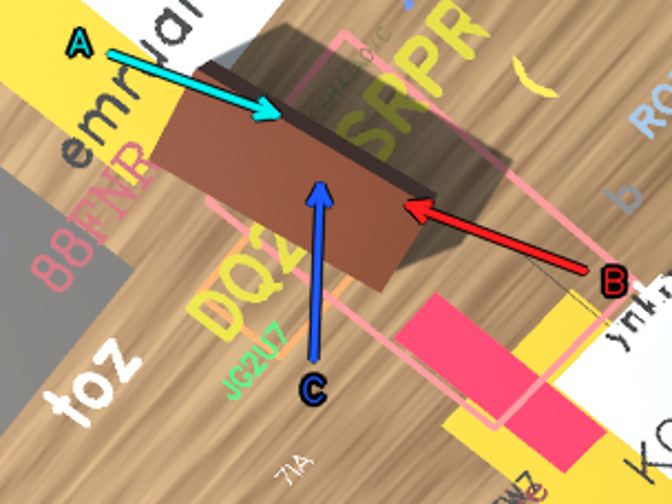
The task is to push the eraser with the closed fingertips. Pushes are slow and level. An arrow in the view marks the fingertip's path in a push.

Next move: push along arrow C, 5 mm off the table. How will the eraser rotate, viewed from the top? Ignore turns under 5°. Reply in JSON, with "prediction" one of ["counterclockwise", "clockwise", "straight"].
{"prediction": "counterclockwise"}
